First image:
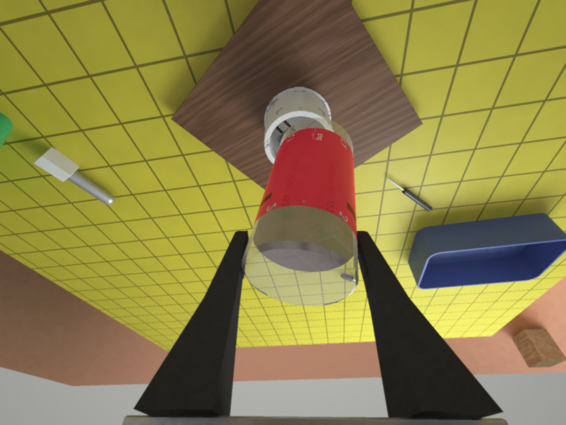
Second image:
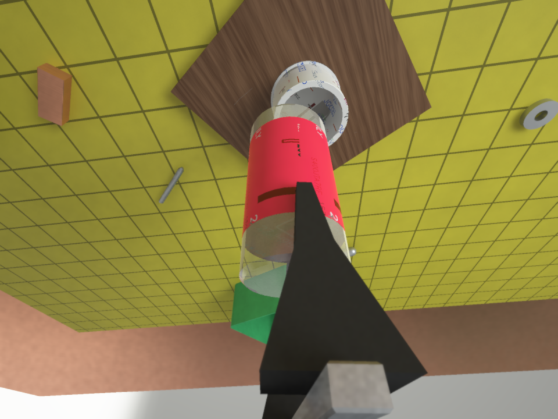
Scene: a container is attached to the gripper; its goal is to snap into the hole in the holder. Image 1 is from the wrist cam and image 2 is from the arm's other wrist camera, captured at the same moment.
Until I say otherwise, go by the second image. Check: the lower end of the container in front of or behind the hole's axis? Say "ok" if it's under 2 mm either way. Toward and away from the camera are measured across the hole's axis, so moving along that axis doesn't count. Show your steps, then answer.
The second image: leading end at (287, 135), hole at (310, 120)
The first image: leading end at (315, 150), hole at (299, 145)
Let g be the gap along the axis, d the offset away from the second image's camera, and s the offset to the right in the second image
s ≈ -18.2 mm
In the second image it looks 4.7 mm out along the axis: 0.44 g + 0.89 d + 0.09 s = 4.7
In the first image it looks 10.8 mm across the axis (right is positive): -0.99 d + 0.17 s = 10.8
Solving: g = 42.8 mm, d = -14.0 mm
Final answer: in front
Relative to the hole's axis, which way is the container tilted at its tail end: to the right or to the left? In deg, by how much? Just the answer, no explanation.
left, 3°
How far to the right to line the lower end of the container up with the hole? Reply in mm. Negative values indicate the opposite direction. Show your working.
Leading end at (287, 135), hole at (310, 120)
Gap along the axis ≈ 42.3 mm
Pushed straight in, it lands at (284, 109)
Its miss has a component of 23.3 px to the left
Scale that way ≈ 1.28 px/mm
Offset = 23.3 / 1.28 = 18.2 mm
Final answer: 18.2
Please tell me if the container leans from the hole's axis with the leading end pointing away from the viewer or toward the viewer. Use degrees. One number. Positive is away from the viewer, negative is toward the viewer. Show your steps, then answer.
If it were straight, the container would be seen about 28° from end-on
It's seen about 38° from end-on
Its tail end leans 38 - 28 = 10° away from the viewer, so its leading end points toward the viewer
Final answer: -10
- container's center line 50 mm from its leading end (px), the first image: (308, 201)
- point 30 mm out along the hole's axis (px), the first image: (300, 166)
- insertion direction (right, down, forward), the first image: [0.01, -0.72, 0.69]
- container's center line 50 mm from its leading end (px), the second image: (290, 194)
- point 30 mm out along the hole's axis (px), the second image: (315, 139)
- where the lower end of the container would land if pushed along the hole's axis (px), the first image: (311, 121)
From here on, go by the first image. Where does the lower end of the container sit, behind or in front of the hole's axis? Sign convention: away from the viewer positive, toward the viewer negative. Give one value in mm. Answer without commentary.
-19.7
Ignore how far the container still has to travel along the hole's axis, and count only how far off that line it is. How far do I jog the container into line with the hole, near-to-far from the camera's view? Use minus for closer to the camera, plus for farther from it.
+19.7 mm
